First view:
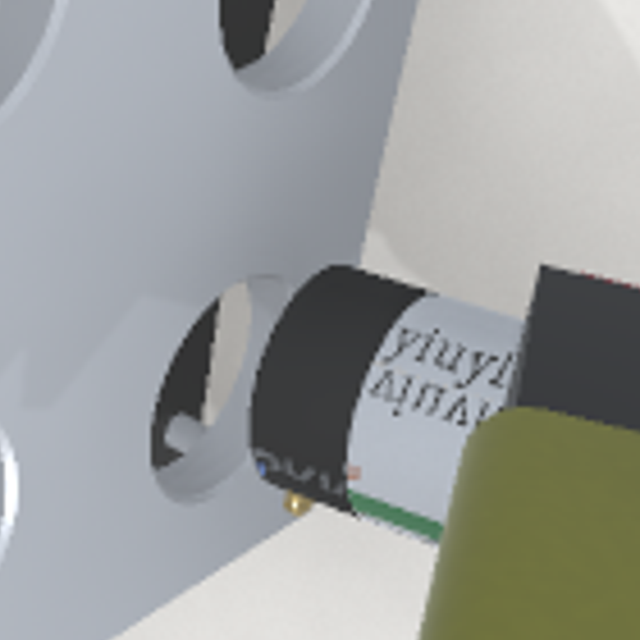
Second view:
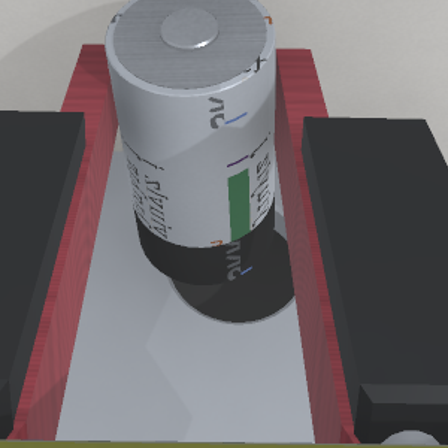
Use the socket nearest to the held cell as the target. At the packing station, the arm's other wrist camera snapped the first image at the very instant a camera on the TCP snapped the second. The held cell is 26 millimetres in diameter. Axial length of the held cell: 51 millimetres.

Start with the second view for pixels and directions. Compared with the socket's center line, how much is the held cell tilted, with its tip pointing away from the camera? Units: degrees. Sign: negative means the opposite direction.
-3
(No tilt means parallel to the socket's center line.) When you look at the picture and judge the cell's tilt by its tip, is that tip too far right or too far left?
The tip is too far right.
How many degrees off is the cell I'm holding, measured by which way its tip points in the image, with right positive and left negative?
4°
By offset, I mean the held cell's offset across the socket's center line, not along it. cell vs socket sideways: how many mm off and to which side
6.2 mm, left
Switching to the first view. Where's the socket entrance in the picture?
(231, 390)
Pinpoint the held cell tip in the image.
(310, 375)
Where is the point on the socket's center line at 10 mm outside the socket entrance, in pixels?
(299, 424)
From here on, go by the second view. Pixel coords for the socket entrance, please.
(236, 255)
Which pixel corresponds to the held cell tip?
(206, 226)
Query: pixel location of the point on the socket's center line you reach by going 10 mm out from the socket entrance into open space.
(239, 228)
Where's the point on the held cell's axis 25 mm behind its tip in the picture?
(199, 140)
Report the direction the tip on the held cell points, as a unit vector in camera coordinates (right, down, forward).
[0.04, 0.74, 0.67]
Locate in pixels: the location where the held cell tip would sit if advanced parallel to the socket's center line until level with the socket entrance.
(205, 253)
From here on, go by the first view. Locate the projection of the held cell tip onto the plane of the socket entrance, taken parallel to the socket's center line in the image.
(239, 342)
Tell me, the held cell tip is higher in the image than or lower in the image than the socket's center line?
higher
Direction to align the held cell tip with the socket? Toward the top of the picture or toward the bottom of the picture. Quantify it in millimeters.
5.5 mm down
